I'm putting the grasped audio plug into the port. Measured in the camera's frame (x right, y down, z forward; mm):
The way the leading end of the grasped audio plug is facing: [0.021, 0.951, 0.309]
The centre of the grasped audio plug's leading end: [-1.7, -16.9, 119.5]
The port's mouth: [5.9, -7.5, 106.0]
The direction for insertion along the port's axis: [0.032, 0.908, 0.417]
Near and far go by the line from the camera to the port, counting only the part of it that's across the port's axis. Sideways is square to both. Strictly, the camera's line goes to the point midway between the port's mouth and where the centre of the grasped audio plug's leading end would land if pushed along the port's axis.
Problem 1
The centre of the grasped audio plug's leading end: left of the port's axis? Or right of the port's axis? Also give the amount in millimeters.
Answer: 7.7 mm left
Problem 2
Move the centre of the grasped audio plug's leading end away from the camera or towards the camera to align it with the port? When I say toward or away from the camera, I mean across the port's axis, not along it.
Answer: towards
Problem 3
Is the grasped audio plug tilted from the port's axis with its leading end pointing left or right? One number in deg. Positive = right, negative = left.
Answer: -1
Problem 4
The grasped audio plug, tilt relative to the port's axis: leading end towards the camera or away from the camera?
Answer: towards
